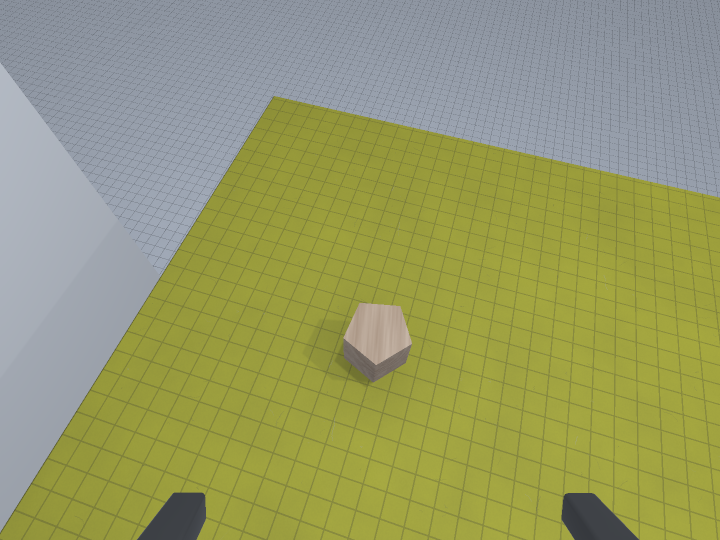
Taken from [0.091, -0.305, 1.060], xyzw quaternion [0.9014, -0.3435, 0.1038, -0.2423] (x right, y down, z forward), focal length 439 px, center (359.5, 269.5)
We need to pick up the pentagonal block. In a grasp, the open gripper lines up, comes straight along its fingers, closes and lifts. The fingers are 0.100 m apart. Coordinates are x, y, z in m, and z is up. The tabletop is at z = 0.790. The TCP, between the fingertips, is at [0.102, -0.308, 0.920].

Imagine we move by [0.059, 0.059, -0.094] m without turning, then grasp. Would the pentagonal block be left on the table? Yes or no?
Yes

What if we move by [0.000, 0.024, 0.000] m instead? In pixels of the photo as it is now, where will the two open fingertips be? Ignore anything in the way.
[163, 438] and [497, 439]

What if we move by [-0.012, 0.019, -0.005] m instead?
[142, 484] and [480, 485]
